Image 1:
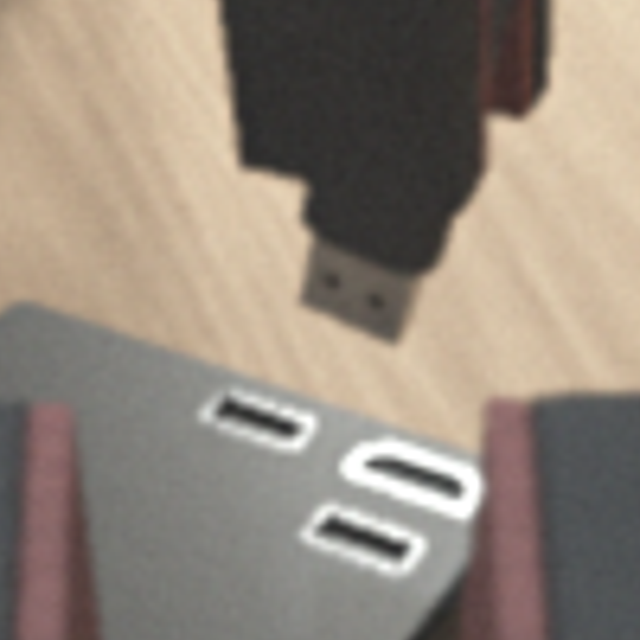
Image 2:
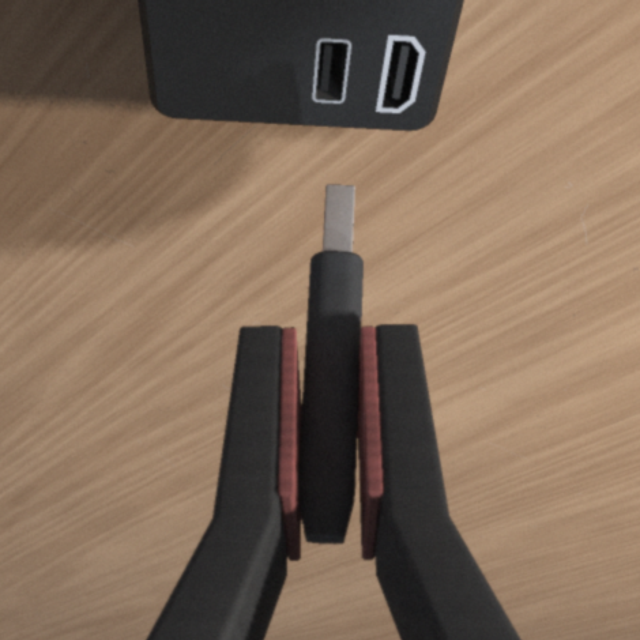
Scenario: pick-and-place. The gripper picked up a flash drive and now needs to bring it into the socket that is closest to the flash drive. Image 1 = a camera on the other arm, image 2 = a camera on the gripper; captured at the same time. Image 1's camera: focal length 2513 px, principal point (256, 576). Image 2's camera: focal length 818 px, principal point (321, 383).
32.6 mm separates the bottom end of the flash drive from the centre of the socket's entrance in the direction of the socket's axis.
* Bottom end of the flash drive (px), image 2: (340, 204)
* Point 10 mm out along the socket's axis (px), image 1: (360, 476)
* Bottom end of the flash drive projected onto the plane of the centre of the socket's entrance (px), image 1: (364, 534)
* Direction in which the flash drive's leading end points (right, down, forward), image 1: [-0.12, 0.59, 0.79]
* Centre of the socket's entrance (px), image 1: (363, 539)
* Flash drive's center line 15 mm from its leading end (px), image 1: (376, 216)
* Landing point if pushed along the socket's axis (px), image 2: (336, 70)
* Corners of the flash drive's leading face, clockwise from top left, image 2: (325, 183), (355, 184), (353, 223), (326, 222)
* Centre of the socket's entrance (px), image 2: (331, 72)
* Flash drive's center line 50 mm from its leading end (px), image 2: (325, 518)

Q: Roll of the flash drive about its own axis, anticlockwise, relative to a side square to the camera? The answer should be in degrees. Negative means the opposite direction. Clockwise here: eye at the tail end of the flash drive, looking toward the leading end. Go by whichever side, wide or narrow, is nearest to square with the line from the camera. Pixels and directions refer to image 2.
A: 1

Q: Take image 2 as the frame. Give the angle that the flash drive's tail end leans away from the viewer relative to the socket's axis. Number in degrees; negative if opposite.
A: 13
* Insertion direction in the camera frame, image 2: [-0.01, -0.85, 0.52]

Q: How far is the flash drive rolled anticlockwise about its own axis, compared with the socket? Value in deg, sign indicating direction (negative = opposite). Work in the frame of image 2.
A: 5
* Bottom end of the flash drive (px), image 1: (354, 314)

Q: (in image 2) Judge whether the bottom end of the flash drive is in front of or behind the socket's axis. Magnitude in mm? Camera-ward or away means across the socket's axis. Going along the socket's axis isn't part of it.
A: 0 mm
